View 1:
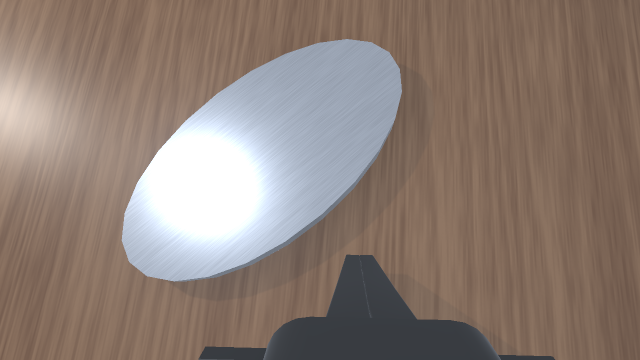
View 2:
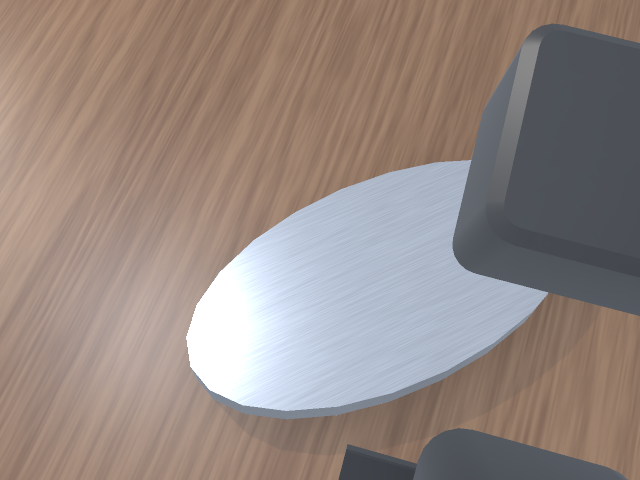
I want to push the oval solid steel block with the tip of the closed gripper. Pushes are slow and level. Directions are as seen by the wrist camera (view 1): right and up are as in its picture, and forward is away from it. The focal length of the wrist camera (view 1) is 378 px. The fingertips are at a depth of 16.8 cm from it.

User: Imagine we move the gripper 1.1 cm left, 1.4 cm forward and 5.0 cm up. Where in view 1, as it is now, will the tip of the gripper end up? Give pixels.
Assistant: (333, 159)

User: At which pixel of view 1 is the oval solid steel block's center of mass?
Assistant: (269, 154)

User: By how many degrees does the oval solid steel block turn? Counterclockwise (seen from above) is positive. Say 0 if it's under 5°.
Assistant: 18
